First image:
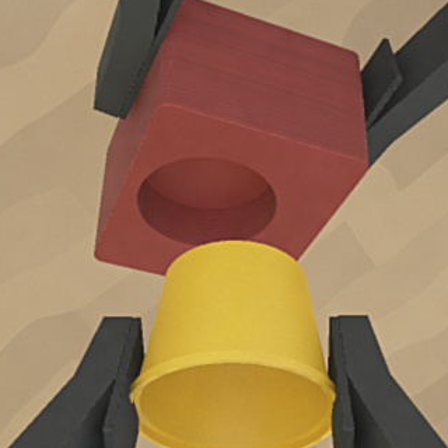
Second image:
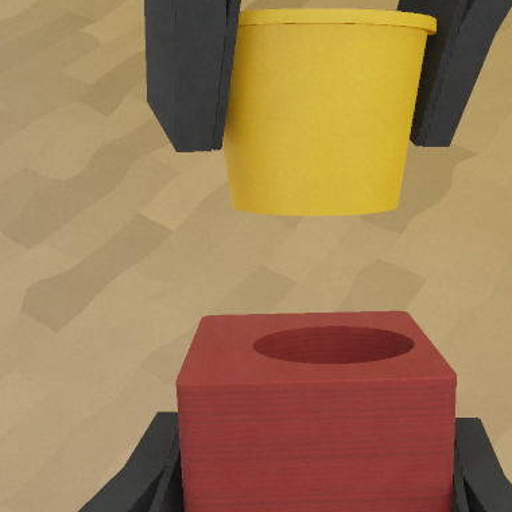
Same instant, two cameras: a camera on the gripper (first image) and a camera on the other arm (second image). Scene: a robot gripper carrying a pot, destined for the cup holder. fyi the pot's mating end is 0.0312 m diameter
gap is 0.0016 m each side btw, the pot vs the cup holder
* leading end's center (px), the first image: (236, 285)
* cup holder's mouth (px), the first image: (207, 204)
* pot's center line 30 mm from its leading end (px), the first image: (234, 406)
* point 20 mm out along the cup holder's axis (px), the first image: (204, 271)
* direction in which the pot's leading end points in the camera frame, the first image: [0.00, -0.82, 0.57]
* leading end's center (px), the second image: (315, 205)
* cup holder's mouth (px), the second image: (333, 343)
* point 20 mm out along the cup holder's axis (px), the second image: (332, 248)
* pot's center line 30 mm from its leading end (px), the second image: (315, 34)
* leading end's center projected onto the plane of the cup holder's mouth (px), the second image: (317, 355)
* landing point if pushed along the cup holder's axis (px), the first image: (237, 183)
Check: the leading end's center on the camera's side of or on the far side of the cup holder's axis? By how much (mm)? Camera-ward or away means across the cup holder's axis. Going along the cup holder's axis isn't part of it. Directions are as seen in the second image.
camera's side, 10.8 mm
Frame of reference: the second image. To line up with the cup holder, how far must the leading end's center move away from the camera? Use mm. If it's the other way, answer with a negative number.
10.8
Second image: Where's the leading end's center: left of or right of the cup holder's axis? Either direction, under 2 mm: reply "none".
left
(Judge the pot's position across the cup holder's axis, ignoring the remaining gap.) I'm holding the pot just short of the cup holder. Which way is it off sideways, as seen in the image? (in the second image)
Left.
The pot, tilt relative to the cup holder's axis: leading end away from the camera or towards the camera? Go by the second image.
away
